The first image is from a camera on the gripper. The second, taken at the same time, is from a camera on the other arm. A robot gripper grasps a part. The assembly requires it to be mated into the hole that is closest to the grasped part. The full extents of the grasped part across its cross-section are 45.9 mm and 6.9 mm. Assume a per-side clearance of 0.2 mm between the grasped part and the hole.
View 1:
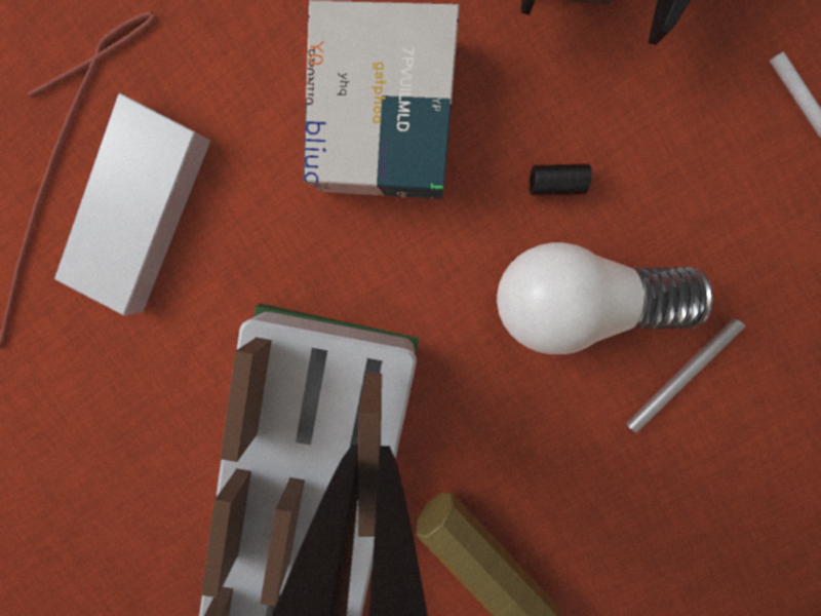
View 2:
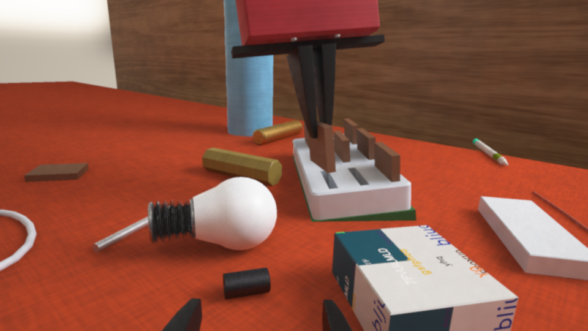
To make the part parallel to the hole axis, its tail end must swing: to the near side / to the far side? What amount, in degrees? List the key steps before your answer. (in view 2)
If it were straight, the part would be seen about 72° from end-on
It's seen about 74° from end-on
Its tail end leans 74 - 72 = 2° to the far side, so its leading end points to the near side
=> Near side, 2 degrees
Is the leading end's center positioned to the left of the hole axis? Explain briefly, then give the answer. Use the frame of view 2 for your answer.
Leading end at [322, 165], hole at [328, 179]
Gap along the axis ≈ 11.9 mm
Pushed straight in, it lands at [323, 179]
Its miss has a component of 5.6 px left
Scale that way ≈ 1.18 px/mm
Offset = 5.6 / 1.18 = 4.7 mm
=> Yes
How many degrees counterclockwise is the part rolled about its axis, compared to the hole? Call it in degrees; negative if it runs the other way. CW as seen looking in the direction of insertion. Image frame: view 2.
10
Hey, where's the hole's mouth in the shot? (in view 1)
[365, 407]
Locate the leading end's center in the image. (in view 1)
[373, 423]
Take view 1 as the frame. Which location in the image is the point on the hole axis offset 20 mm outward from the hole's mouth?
[361, 428]
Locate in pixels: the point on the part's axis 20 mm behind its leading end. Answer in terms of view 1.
[371, 450]
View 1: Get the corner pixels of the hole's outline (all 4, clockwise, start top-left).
[367, 357], [383, 360], [364, 454], [348, 451]
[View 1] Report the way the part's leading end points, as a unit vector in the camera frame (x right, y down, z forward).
[-0.03, -0.19, 0.98]
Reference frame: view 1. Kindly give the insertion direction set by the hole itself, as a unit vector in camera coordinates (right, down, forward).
[-0.03, -0.16, 0.99]
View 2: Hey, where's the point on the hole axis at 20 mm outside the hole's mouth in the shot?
[327, 156]
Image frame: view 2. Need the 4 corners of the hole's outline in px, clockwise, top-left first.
[320, 171], [328, 170], [338, 188], [329, 189]
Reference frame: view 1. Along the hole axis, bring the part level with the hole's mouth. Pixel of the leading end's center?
[374, 411]
